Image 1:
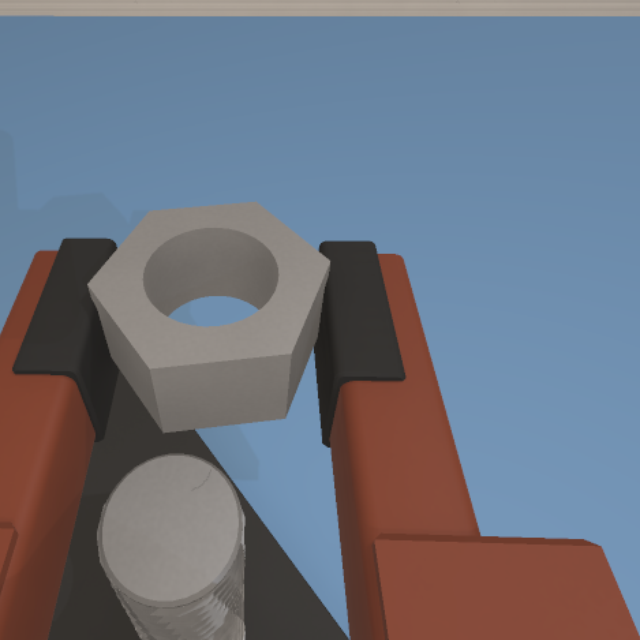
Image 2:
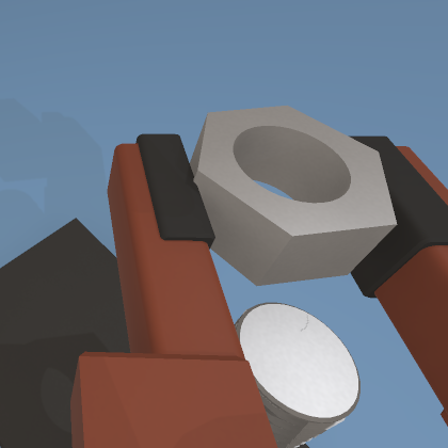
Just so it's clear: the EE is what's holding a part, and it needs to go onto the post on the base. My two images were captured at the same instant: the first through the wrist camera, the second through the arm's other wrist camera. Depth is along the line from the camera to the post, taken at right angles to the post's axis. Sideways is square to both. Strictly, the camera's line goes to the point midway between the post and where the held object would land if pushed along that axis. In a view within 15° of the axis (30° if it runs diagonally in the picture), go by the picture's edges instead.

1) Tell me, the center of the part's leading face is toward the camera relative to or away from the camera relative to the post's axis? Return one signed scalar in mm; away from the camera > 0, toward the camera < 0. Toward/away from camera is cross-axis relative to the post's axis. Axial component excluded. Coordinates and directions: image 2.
23.1
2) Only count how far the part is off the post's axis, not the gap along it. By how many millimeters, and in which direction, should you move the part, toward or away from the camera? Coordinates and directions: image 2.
23.1 mm toward the camera
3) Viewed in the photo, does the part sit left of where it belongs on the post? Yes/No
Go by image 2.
Yes
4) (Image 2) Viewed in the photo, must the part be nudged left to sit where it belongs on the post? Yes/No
No
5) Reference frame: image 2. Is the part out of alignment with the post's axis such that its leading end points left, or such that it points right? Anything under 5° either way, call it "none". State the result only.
none
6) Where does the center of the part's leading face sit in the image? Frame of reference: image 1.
(215, 340)
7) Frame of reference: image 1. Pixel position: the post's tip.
(170, 521)
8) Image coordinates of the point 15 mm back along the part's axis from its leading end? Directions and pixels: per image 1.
(211, 281)
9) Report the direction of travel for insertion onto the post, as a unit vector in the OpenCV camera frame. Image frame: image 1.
[0.01, 0.74, 0.68]
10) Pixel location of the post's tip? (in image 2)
(296, 355)
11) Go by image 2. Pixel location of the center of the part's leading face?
(258, 214)
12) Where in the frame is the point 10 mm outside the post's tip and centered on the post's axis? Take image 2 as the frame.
(324, 331)
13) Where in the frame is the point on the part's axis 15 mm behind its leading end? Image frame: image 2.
(285, 167)
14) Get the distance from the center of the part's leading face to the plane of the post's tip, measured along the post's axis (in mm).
0.2 mm
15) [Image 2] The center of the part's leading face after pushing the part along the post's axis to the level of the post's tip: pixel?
(257, 214)
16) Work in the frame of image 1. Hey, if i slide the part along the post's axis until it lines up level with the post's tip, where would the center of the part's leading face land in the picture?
(215, 341)
